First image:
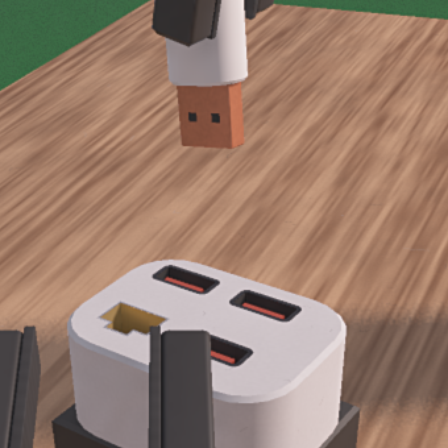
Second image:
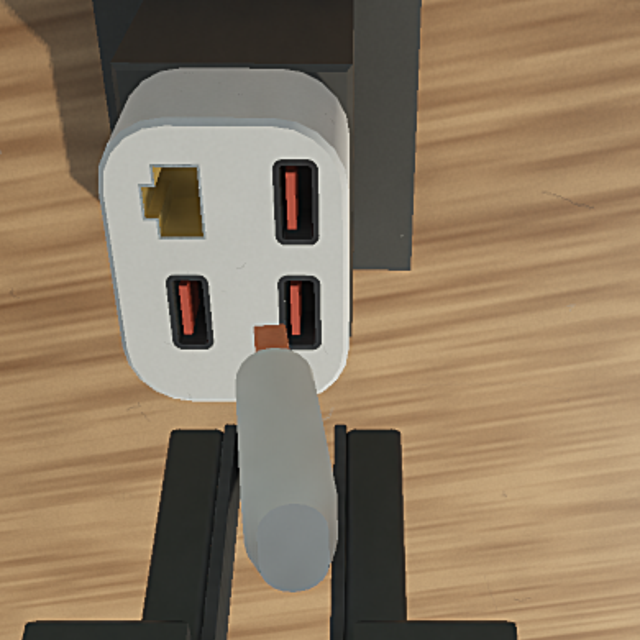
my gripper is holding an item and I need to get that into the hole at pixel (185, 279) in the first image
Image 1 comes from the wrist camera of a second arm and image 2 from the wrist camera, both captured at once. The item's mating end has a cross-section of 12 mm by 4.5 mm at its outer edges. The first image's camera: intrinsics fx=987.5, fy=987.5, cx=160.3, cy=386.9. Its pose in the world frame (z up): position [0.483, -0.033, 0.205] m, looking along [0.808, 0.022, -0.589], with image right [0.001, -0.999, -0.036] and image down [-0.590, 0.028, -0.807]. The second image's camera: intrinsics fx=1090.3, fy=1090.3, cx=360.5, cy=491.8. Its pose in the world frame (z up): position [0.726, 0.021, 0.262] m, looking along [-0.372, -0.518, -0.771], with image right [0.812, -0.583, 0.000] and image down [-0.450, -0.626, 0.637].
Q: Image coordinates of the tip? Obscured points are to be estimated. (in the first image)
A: [212, 145]

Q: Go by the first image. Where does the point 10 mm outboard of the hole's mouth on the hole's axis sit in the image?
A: [184, 238]

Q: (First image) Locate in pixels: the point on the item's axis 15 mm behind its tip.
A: [207, 64]

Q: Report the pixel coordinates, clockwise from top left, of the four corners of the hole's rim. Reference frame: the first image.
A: [155, 276], [169, 266], [216, 282], [203, 292]

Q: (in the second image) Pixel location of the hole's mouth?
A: [296, 203]

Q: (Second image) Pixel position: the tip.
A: [271, 363]

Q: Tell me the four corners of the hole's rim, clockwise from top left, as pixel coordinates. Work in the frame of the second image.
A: [278, 165], [311, 165], [313, 239], [281, 239]

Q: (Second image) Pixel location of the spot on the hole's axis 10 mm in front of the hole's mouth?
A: [293, 231]

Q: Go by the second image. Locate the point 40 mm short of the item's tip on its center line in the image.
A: [288, 508]

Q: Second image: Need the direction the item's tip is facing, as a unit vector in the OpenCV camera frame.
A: [-0.12, -0.50, 0.86]

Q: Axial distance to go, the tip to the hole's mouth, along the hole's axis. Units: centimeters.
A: 3.38 cm

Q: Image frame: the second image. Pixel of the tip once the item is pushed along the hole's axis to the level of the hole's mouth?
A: [284, 253]

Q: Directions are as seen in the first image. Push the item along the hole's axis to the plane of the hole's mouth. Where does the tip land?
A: [213, 295]

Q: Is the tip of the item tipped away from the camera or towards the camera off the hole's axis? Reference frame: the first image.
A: Towards

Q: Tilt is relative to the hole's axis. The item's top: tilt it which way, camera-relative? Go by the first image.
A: Toward the camera.

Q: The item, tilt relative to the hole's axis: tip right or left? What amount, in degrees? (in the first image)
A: Right, 3.6°

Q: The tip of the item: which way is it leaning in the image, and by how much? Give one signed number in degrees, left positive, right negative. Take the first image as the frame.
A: -3.6°

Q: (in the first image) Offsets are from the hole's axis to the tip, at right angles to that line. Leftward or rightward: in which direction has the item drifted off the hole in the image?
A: Rightward

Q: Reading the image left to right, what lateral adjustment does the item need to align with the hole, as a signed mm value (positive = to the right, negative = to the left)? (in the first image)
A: -6.0 mm

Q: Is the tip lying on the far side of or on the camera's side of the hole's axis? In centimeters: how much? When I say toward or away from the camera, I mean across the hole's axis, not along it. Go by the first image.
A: Camera's side, 0.69 cm
